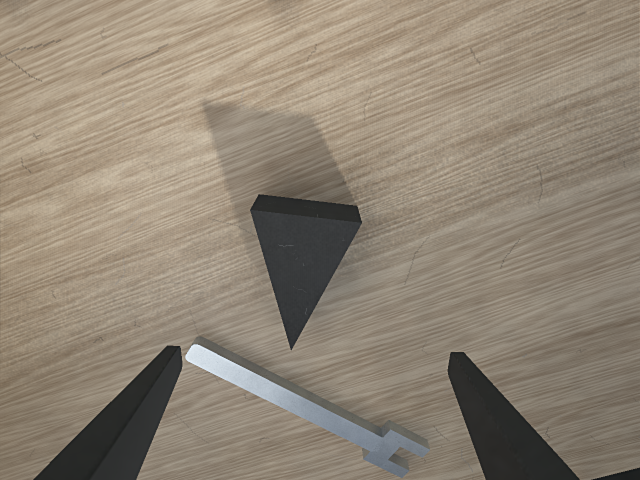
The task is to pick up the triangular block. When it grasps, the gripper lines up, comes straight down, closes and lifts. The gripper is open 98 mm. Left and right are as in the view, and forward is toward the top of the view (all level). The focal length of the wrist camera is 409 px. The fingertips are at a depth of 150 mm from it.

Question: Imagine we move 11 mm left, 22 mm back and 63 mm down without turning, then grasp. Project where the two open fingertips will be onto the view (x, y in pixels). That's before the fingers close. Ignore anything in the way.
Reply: (204, 316) and (389, 320)

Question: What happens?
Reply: It's held firmly, and lifts cleanly.

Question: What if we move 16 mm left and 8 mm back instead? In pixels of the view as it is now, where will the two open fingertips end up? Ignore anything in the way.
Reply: (140, 374) and (402, 380)
